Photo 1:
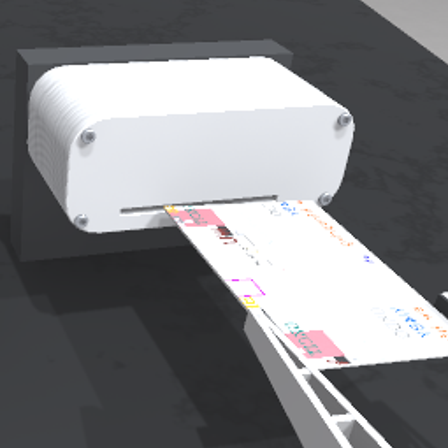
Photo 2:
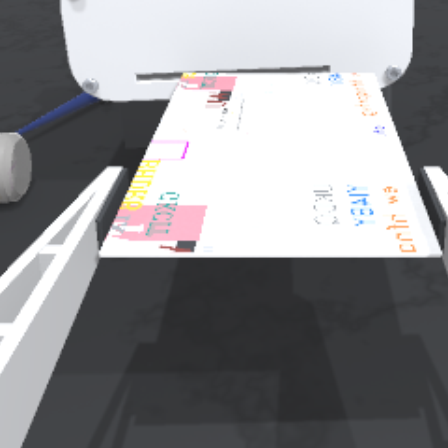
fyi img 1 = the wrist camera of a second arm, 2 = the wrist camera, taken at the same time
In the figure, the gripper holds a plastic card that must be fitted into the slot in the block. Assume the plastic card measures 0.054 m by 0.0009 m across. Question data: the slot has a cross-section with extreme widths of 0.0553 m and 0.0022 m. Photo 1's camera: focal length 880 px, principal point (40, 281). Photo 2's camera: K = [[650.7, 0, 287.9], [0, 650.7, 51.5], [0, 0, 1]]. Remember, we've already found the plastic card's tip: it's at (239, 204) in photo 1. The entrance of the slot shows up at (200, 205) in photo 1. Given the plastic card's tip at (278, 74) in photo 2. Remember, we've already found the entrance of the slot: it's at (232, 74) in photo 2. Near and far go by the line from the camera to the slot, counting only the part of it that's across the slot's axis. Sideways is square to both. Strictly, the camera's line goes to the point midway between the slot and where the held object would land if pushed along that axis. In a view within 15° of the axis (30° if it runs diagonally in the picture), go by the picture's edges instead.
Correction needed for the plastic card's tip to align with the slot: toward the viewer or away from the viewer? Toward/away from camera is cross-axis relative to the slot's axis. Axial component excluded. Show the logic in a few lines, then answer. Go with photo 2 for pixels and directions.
Photo 2: tip at (278, 74), slot at (232, 74)
Photo 1: tip at (239, 204), slot at (200, 205)
Let g be the gap along the axis, d the offset away from photo 2's camera, and s the offset to the right in photo 2
s ≈ 13.1 mm
In photo 2 it looks -3.1 mm out along the axis: 0.34 g + 0.93 d - 0.1 s = -3.1
In photo 1 it looks 8.1 mm out along the axis: 0.61 g + 0.45 d + 0.65 s = 8.1
Solving: g = 1.0 mm, d = -2.3 mm
Answer: Away
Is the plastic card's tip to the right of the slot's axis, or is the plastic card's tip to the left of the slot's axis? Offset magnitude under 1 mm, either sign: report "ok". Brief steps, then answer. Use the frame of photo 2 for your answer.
Tip at (278, 74), slot at (232, 74)
Gap along the axis ≈ 1.2 mm
Pushed straight in, it lands at (278, 73)
Its miss has a component of 45.8 px to the right
Scale that way ≈ 3.51 px/mm
Offset = 45.8 / 3.51 = 13.0 mm
Answer: Right
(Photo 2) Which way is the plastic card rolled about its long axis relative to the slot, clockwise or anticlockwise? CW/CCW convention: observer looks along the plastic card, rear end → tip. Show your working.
Across its tip, its midline runs from (188, 74) to (369, 74)
Matched to the slot, that would run from (188, 78) to (369, 70)
So it's rolled about 3° clockwise
Answer: Clockwise
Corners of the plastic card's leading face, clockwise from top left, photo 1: (167, 206), (307, 200), (307, 202), (167, 208)
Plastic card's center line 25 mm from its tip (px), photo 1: (275, 241)
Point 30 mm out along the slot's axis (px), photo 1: (242, 251)
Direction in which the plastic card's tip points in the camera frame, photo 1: [-0.26, -0.52, 0.81]
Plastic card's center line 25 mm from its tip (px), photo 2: (277, 108)
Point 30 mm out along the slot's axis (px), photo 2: (222, 115)
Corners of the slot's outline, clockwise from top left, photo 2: (136, 74), (328, 66), (328, 73), (137, 82)
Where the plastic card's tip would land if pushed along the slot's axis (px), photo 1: (237, 202)
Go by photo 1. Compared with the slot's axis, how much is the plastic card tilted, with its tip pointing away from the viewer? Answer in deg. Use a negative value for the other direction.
0
